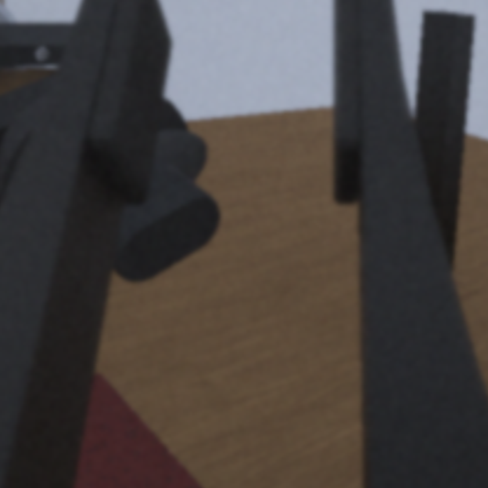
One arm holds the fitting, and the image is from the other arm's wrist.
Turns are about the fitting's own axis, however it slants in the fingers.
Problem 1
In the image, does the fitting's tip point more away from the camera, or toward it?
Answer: Toward
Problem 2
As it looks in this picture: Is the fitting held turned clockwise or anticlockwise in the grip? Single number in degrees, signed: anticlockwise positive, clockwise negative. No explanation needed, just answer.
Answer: 21
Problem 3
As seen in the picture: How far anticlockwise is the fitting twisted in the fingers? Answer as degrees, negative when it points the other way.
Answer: 21
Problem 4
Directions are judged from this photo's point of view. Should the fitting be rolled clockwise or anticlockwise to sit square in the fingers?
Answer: Clockwise
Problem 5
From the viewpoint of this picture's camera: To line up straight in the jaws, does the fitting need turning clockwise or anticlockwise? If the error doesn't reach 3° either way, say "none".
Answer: Clockwise
